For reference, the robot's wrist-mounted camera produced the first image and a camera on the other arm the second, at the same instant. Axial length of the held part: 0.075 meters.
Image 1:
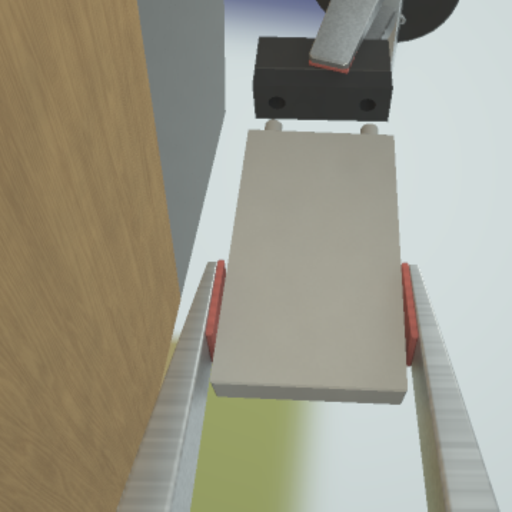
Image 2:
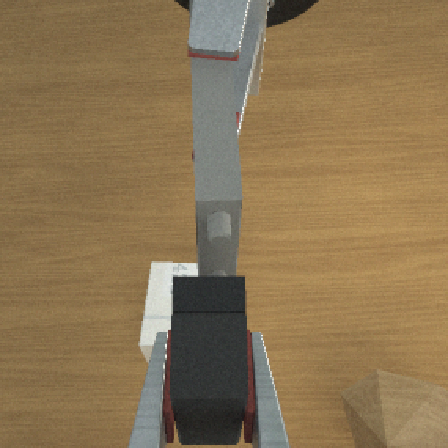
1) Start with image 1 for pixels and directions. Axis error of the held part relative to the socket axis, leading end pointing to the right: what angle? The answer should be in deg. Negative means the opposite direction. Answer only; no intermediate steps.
1.2
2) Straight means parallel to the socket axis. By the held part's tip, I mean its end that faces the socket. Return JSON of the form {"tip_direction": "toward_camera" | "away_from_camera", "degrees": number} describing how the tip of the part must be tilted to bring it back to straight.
{"tip_direction": "away_from_camera", "degrees": 2.1}
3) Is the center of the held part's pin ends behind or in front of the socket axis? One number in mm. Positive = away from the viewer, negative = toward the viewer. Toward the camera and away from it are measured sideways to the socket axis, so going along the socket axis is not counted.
-2.4
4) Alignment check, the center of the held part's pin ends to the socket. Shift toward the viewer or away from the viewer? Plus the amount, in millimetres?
away, 2.4 mm
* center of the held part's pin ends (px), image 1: (321, 125)
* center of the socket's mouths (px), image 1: (322, 104)
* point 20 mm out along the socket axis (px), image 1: (321, 153)
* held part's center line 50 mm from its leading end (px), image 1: (313, 283)
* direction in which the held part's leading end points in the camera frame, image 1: [0.04, -0.79, 0.61]
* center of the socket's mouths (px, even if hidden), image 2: (209, 316)
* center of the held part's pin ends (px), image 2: (219, 270)
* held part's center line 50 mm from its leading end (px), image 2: (210, 109)
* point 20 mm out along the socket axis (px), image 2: (209, 239)
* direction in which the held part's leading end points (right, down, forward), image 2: [0.04, 0.86, -0.51]
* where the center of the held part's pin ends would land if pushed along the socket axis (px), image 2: (219, 316)
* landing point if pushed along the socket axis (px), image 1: (322, 98)
